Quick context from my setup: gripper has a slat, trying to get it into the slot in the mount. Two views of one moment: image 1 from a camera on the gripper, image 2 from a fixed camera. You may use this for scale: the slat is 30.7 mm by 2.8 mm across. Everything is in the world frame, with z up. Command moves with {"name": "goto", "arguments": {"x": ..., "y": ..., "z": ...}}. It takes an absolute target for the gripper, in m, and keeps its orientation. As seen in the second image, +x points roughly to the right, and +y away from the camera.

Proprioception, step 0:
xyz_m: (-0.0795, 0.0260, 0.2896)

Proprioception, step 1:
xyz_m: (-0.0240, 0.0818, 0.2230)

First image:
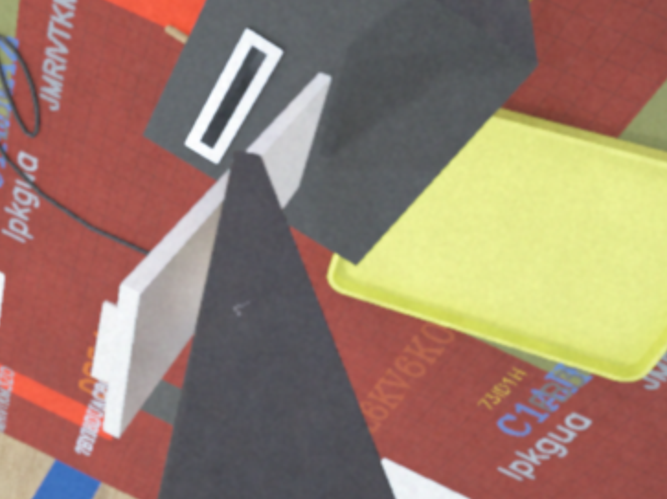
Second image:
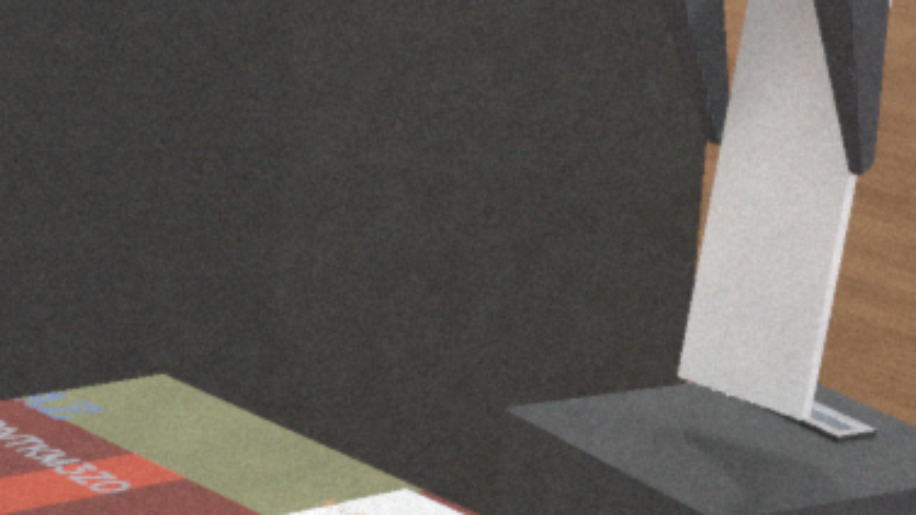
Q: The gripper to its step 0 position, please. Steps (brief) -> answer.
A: Now at (-0.0240, 0.0818, 0.2230)
Move by (-0.0555, -0.0558, 0.0666)
x: -0.0240 - 0.0555 = -0.0795
y: 0.0818 - 0.0558 = 0.0260
z: 0.2230 + 0.0666 = 0.2896
Answer: {"name": "goto", "arguments": {"x": -0.0795, "y": 0.0260, "z": 0.2896}}
